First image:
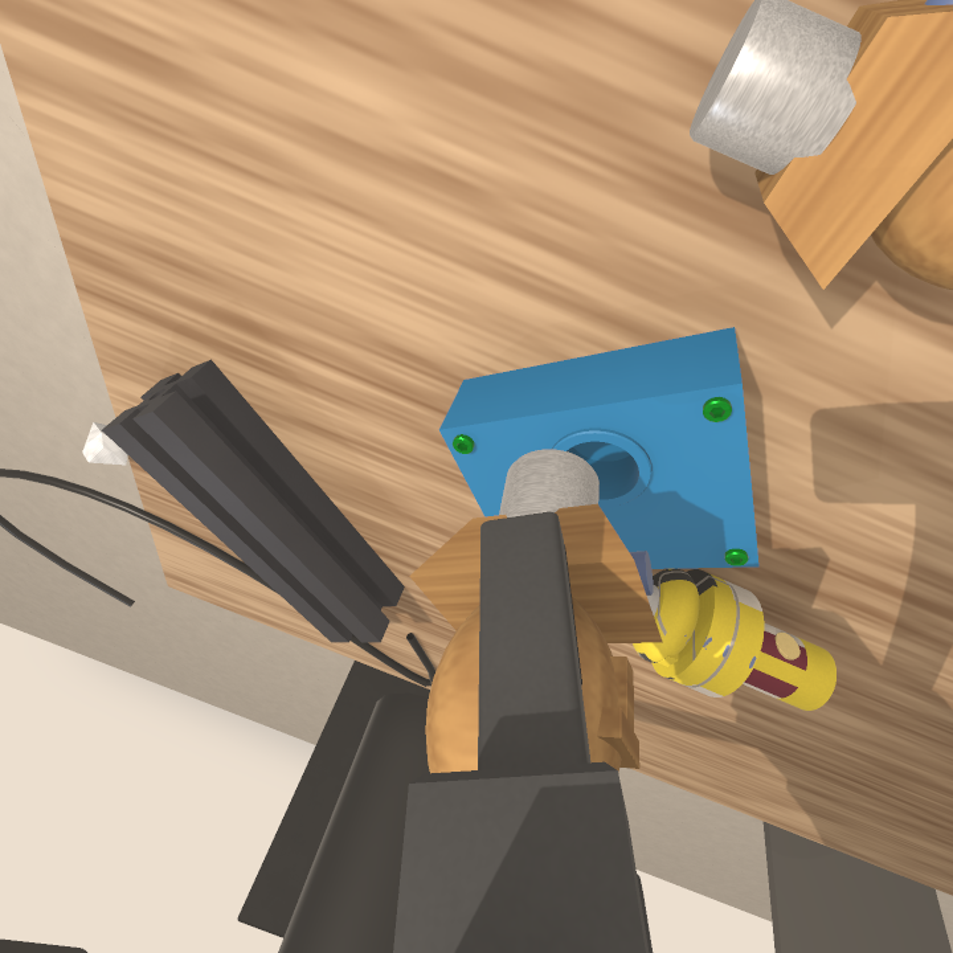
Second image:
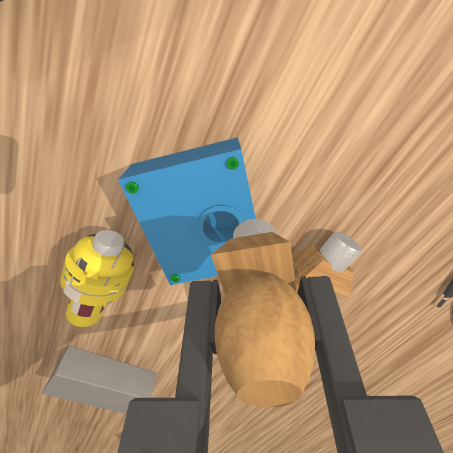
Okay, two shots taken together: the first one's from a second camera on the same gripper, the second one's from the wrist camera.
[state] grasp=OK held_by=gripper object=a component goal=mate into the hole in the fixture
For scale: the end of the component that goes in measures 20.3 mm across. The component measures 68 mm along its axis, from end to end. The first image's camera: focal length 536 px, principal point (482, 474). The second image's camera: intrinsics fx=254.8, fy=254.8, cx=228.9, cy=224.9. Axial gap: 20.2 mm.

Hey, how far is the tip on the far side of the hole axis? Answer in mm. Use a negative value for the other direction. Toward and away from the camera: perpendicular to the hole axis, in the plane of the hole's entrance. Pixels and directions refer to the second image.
-5.8
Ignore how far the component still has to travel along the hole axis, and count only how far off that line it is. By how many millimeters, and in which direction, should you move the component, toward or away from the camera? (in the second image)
5.8 mm away from the camera
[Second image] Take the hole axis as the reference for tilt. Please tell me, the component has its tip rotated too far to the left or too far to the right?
Too far to the right.
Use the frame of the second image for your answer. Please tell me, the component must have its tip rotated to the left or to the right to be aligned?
To the left.
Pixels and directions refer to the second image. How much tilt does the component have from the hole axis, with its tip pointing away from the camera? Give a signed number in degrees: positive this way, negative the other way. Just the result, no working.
-4
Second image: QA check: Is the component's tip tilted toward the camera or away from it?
The tip is tilted 4° toward the camera.
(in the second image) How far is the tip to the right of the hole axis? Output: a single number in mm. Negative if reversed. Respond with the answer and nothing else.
16.4
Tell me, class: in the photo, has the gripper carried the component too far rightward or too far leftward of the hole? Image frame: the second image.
It has carried it too far rightward.
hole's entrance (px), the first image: (598, 471)
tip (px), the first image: (552, 480)
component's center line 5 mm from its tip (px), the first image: (550, 497)
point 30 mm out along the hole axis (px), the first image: (583, 563)
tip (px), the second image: (254, 235)
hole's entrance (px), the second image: (221, 227)
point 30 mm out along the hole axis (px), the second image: (222, 261)
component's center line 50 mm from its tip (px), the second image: (263, 331)
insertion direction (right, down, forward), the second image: [-0.04, -0.52, 0.85]
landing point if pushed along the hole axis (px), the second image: (249, 214)
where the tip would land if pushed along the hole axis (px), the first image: (566, 423)
